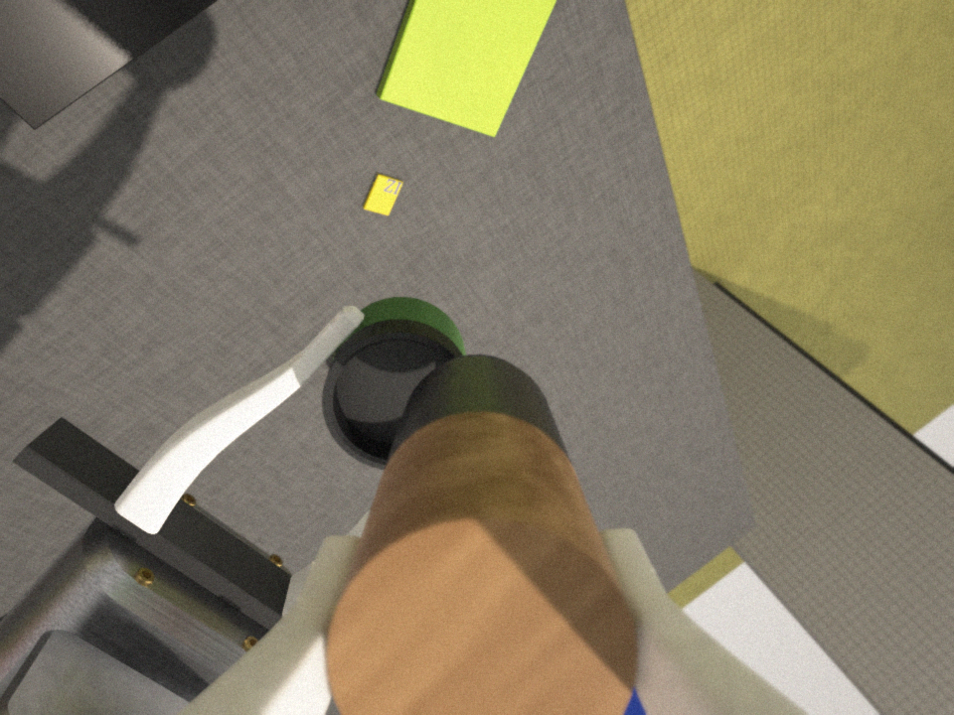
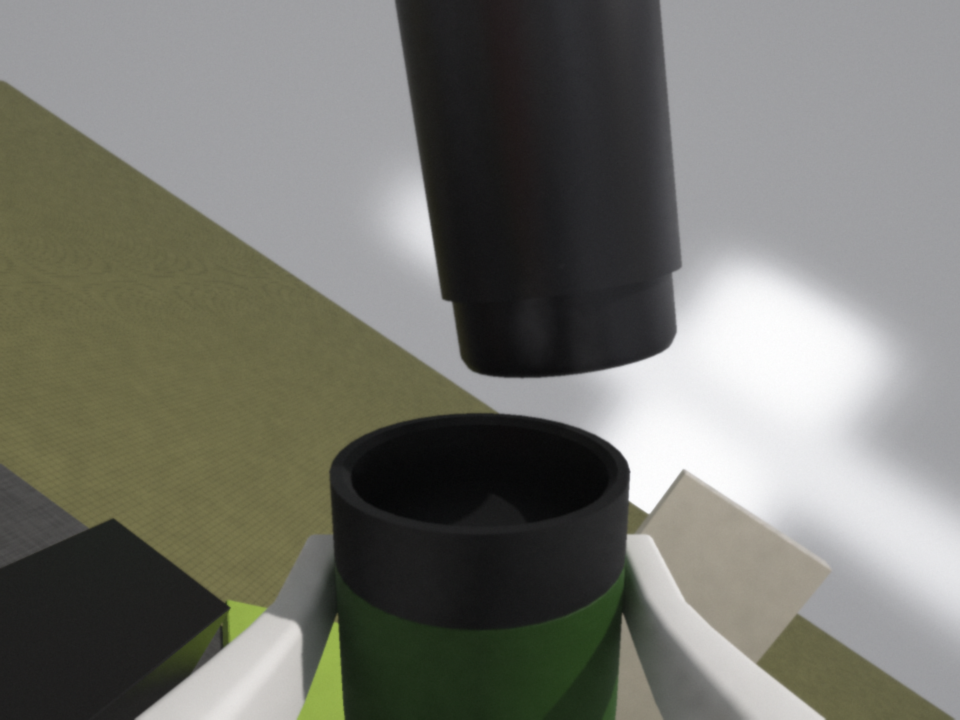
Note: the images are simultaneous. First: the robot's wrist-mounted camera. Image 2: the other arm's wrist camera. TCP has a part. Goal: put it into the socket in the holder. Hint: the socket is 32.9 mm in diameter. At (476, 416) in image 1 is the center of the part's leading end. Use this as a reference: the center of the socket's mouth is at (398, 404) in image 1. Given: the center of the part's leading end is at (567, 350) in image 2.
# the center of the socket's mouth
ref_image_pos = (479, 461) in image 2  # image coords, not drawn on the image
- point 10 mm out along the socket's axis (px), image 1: (397, 421)
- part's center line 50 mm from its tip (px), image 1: (479, 505)
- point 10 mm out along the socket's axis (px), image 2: (479, 386)
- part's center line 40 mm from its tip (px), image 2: (531, 56)
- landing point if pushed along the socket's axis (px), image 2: (565, 423)
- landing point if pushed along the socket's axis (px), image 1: (473, 397)

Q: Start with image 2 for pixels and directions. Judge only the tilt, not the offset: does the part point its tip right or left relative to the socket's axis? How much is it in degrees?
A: right, 8.4°

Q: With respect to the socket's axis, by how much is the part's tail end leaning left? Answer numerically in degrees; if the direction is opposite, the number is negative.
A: +8.4

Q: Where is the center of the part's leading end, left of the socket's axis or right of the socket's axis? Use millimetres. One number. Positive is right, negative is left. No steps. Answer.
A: +11.6

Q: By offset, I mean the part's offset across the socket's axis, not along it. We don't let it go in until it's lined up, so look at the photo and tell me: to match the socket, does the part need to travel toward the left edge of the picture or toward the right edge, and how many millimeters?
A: Toward the left edge, 11.6 mm

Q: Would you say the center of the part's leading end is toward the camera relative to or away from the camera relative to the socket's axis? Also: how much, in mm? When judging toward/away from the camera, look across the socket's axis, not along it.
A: away, 14.8 mm

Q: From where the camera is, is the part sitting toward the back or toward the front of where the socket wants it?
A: back

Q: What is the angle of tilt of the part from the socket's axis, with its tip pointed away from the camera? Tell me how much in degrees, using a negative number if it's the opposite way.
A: -1.9

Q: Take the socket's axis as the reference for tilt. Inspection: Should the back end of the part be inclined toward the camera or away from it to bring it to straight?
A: The back end should be inclined 1.9° toward the camera.
